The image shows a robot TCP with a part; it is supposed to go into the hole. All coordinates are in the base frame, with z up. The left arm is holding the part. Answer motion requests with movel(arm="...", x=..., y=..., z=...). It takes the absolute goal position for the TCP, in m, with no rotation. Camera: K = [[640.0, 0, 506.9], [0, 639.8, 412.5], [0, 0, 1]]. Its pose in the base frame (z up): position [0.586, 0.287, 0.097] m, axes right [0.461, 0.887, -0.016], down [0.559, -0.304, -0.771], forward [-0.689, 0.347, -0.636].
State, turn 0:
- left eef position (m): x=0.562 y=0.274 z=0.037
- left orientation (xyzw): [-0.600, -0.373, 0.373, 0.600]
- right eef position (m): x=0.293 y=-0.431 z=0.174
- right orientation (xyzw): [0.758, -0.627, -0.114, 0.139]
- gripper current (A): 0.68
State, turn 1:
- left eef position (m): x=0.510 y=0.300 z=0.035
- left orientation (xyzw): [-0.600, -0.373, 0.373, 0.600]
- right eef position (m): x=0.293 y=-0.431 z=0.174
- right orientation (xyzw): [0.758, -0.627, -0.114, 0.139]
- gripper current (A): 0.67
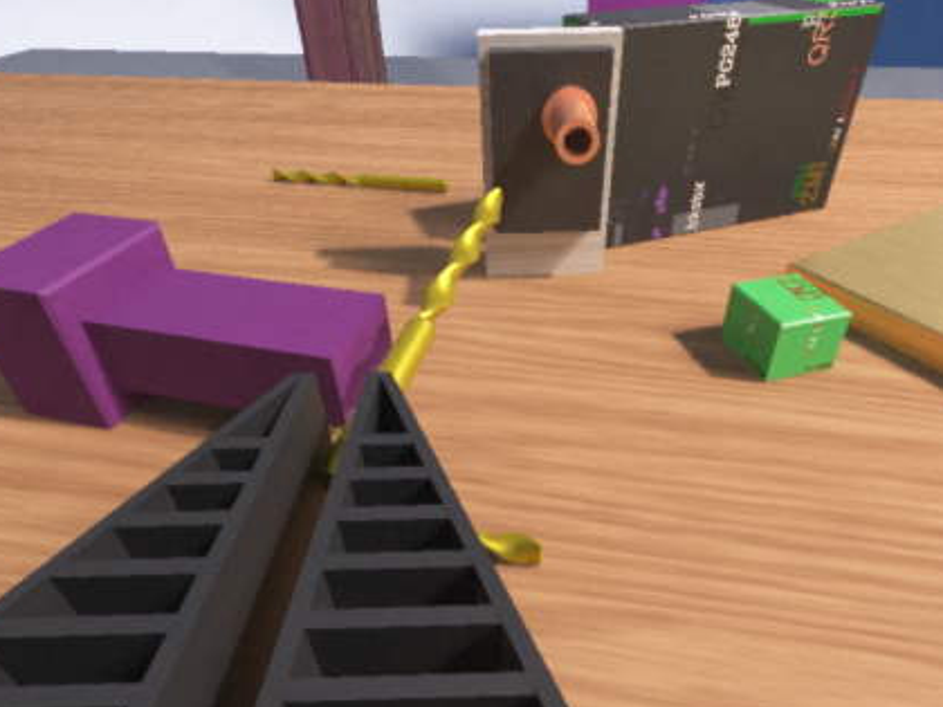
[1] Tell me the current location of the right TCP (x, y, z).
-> x=0.293 y=-0.431 z=0.174
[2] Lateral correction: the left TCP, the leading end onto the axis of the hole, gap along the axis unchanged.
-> movel(arm="left", x=0.519, y=0.318, z=0.040)
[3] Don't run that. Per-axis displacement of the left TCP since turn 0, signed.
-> x=-0.052 y=0.026 z=-0.002
